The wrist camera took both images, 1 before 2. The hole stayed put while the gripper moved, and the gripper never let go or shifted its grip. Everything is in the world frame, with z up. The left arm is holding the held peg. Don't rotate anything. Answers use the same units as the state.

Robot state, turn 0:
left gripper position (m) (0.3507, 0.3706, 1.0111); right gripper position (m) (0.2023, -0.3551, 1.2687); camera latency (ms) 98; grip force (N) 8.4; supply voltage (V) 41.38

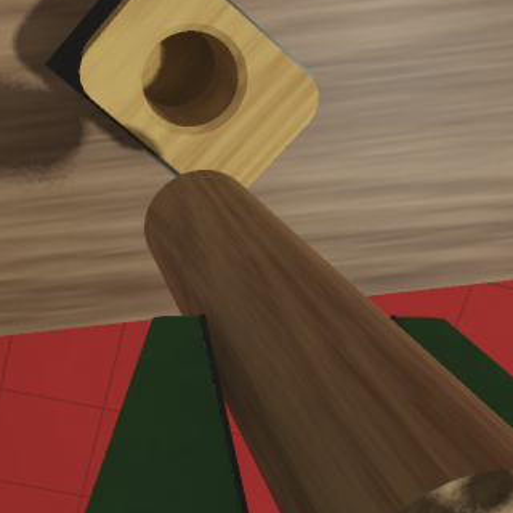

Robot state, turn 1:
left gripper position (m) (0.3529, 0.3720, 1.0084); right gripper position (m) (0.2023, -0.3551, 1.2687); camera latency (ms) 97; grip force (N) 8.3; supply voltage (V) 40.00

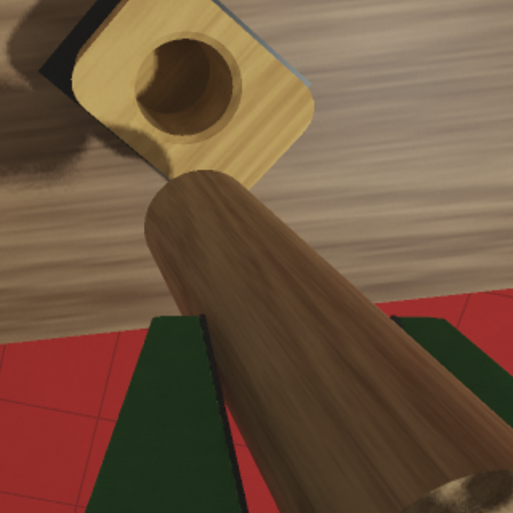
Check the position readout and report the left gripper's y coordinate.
0.3720 m
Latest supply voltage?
40.00 V
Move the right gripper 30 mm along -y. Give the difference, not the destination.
(0.0000, -0.0300, 0.0000)
